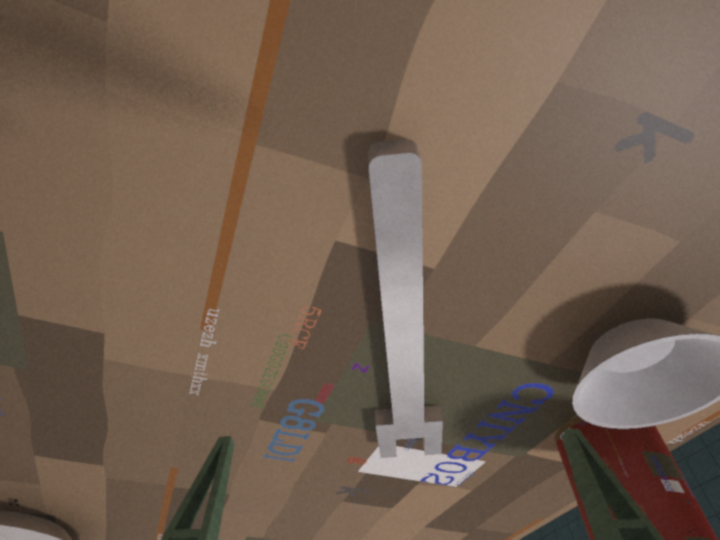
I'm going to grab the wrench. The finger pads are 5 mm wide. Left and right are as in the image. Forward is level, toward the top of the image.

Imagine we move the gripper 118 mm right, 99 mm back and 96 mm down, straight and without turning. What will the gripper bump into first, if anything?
Nothing

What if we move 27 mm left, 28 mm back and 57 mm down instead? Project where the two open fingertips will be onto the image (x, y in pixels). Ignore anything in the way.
[205, 342] and [425, 338]

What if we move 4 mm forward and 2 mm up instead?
[227, 440] and [572, 433]

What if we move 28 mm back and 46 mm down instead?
[269, 364] and [499, 359]
